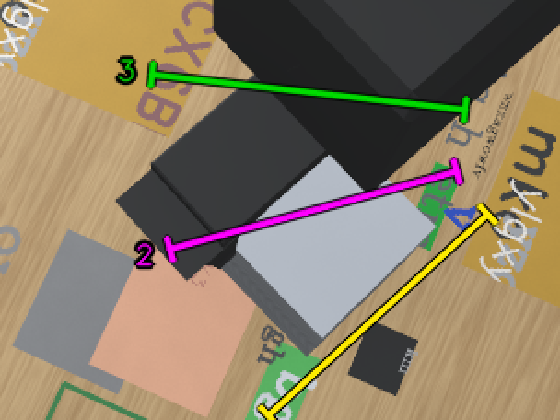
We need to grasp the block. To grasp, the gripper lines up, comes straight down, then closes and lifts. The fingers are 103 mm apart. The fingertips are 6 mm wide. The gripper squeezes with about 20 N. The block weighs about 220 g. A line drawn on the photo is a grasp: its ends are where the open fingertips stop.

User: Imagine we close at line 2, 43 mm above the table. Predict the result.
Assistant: It's held firmly, and lifts cleanly.
